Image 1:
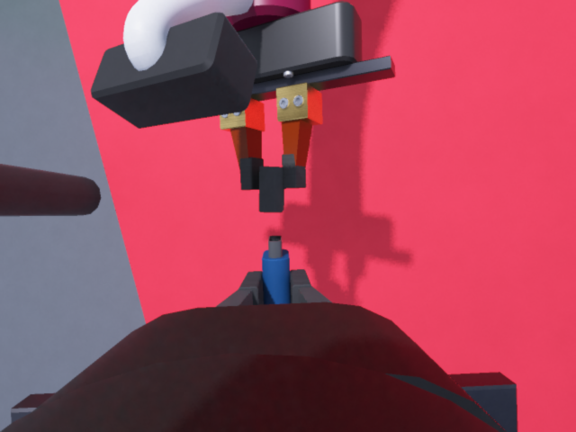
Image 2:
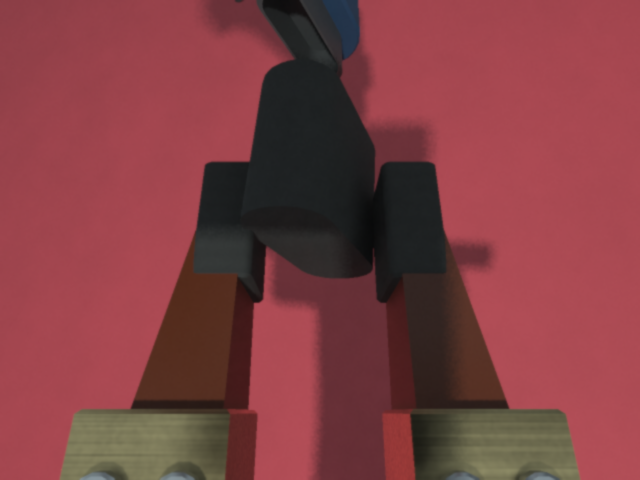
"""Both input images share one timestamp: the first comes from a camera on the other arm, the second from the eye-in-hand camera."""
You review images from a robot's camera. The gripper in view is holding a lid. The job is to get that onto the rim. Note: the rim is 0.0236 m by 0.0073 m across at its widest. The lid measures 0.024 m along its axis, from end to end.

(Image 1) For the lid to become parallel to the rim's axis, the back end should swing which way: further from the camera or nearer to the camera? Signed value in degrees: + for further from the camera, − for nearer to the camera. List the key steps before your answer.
If it were straight, the lid would be seen about 86° from end-on
It's seen about 85° from end-on
Its back end leans 86 - 85 = 1° nearer to the camera, so its leading end points further from the camera
So: 1

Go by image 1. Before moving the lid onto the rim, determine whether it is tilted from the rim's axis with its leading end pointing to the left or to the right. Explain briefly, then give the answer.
Leading end at (271, 210)
20 mm back along its center line: (272, 175)
If it were straight, that would be at (270, 175)
The difference has a component of 2.3 px to the right
At about 1.78 px/mm, that's 2.3 / 1.78 = 1.3 mm
Its back end leans asin(1.3 / 20) = 4° that way, so its leading end points to the left
So: left

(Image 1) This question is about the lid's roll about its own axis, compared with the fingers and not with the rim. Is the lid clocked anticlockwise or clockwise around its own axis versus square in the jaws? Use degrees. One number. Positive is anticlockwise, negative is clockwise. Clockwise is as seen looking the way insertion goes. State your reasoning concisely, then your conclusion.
Across its leading end, its midline runs from (260, 210) to (283, 210)
Square in the fingers, that would run from (262, 209) to (282, 211)
So it's rolled about 24° anticlockwise
So: 24

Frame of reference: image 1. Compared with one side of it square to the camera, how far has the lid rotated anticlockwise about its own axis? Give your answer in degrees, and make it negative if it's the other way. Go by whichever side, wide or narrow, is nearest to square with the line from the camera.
-5

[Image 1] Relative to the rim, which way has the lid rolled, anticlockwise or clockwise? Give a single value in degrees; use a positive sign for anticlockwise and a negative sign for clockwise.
-3

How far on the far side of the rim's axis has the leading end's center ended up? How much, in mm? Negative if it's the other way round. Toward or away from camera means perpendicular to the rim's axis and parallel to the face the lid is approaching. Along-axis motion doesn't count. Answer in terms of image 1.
5.6
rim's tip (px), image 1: (275, 238)
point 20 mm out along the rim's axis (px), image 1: (273, 202)
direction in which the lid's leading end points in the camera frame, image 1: [-0.03, 0.99, 0.10]
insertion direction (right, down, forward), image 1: [0.04, 1.00, 0.08]
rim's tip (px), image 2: (303, 39)
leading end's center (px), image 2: (324, 122)
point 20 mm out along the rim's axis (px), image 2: (301, 129)
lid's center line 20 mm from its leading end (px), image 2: (316, 225)
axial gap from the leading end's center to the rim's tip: 15.1 mm
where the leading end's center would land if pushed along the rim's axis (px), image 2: (323, 59)
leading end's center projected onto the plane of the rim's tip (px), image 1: (272, 236)

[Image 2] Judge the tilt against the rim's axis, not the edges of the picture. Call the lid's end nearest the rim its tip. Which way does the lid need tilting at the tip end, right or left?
Left

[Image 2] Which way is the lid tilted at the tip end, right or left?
Right
